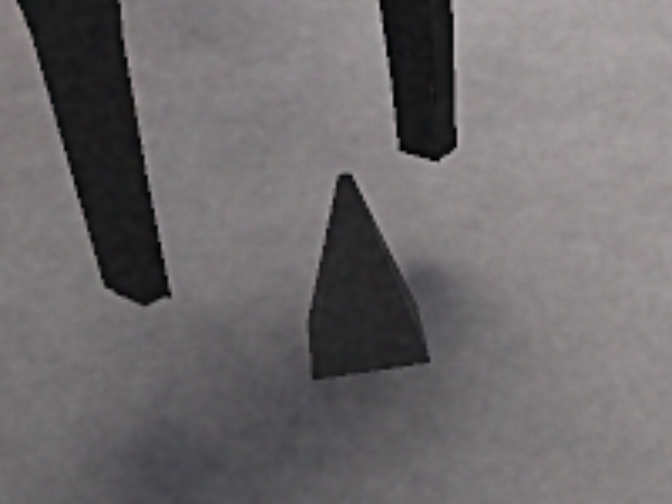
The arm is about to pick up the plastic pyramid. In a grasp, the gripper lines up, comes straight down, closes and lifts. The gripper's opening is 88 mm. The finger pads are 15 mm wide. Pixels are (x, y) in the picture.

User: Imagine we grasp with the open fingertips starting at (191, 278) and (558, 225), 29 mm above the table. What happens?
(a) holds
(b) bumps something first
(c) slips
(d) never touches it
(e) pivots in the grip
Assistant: a
